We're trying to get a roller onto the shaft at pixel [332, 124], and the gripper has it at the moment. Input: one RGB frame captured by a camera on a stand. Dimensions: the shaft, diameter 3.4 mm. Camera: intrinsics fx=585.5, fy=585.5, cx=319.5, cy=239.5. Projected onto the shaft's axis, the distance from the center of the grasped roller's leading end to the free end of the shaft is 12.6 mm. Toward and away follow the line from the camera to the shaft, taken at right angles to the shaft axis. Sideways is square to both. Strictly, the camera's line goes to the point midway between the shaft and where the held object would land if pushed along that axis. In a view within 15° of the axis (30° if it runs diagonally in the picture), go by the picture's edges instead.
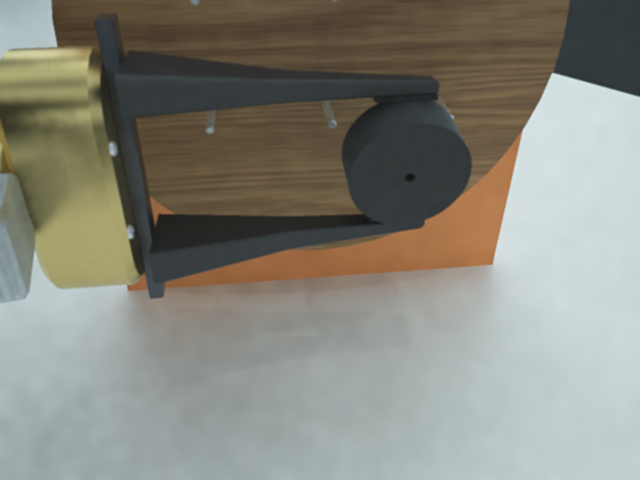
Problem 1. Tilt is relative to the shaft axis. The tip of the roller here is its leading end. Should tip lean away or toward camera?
away
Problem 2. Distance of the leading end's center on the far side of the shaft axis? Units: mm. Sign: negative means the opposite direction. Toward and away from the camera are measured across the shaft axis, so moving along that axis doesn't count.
15.5
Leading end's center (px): (399, 148)
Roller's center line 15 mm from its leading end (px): (407, 169)
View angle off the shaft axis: 26°
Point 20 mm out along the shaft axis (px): (339, 146)
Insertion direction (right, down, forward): [-0.12, -0.58, 0.80]
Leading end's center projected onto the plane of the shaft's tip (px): (392, 134)
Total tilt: 7°
